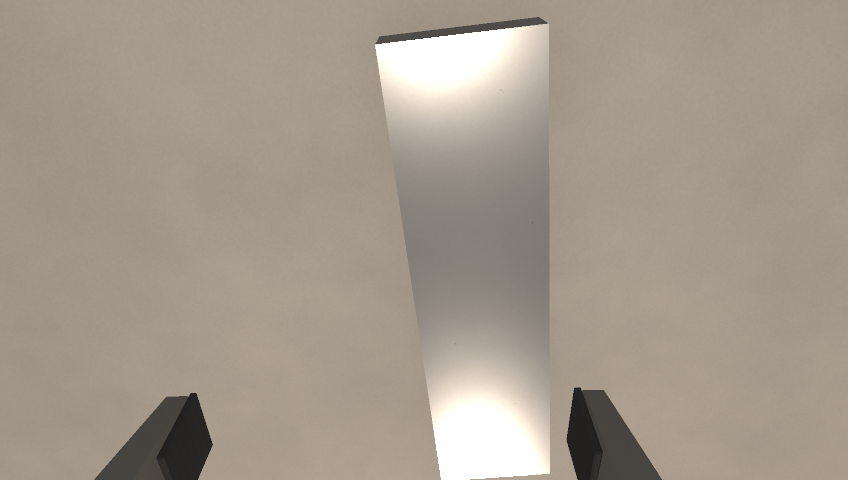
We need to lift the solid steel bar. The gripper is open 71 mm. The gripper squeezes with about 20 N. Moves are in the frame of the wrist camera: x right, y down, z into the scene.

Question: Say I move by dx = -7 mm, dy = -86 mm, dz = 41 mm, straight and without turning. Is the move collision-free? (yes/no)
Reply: no

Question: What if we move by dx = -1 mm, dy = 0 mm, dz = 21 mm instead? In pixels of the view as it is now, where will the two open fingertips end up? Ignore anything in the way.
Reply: [236, 389] and [539, 384]

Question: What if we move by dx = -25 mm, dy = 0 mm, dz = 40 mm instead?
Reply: [172, 369] and [435, 365]
